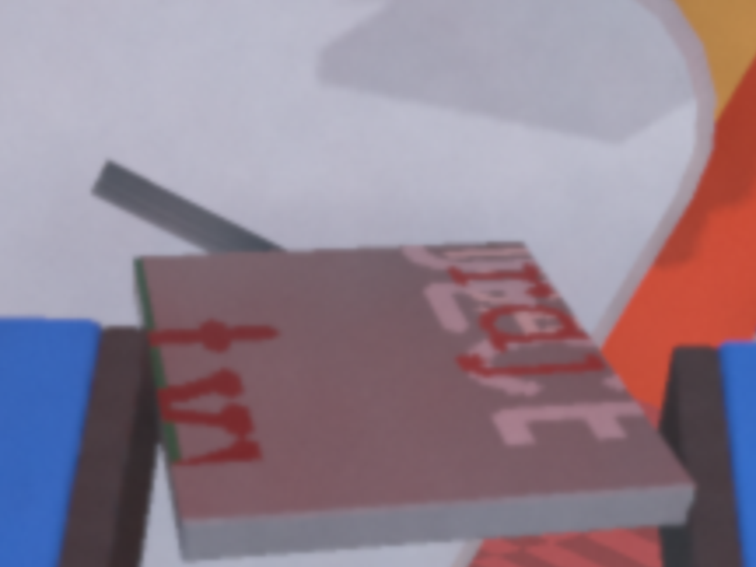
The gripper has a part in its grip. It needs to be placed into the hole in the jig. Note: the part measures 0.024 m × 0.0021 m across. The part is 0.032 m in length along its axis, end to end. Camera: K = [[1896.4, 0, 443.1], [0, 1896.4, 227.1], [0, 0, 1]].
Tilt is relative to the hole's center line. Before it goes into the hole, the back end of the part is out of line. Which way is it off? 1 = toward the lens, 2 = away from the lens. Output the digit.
2
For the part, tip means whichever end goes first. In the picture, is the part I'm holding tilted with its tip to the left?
Yes
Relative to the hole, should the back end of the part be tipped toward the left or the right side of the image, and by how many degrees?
Toward the left side, 12 degrees
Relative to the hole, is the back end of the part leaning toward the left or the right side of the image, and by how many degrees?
Toward the right side, 12 degrees
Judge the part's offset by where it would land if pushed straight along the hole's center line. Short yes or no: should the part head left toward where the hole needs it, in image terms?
Yes
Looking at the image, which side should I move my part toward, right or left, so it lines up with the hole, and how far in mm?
Left, 4.1 mm
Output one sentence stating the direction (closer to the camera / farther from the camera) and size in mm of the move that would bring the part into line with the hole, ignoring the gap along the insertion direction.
Move it 4.1 mm farther from the camera.
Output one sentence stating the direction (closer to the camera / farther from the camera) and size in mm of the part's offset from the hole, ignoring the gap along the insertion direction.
The part is 4.1 mm closer to the camera.
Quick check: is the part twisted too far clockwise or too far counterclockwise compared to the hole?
counterclockwise
